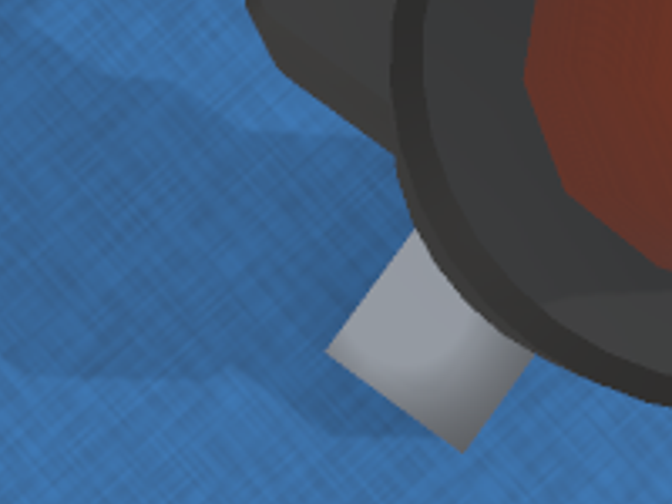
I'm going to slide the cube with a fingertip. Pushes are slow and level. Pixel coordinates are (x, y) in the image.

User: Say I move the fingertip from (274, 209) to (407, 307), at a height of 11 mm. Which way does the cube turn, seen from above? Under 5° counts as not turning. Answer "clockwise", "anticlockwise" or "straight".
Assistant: straight
